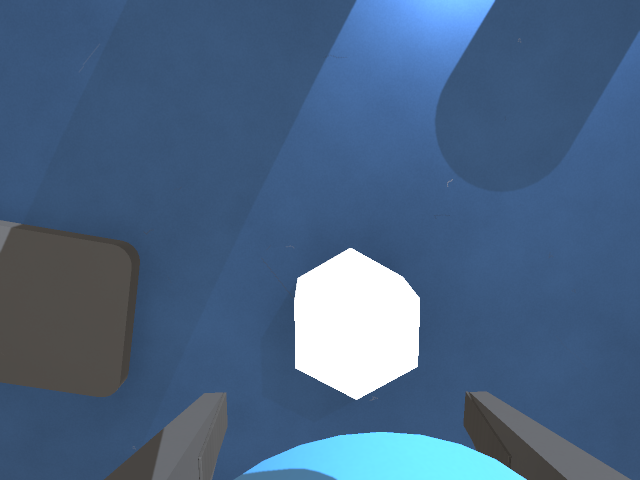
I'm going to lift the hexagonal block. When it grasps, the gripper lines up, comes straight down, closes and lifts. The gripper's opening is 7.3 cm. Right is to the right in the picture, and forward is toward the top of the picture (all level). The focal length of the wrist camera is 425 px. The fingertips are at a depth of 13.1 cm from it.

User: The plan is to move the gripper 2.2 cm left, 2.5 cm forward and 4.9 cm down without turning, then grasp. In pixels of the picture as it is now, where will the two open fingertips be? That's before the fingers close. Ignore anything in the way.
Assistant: (194, 285) and (372, 285)

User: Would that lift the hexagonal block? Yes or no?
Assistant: No

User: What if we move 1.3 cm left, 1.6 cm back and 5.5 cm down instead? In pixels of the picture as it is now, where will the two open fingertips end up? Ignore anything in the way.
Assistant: (223, 371) and (389, 370)

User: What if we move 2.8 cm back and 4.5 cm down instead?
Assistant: (251, 409) and (423, 408)

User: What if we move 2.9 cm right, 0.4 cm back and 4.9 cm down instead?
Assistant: (319, 351) and (491, 351)

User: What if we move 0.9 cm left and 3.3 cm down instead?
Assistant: (221, 360) and (411, 359)
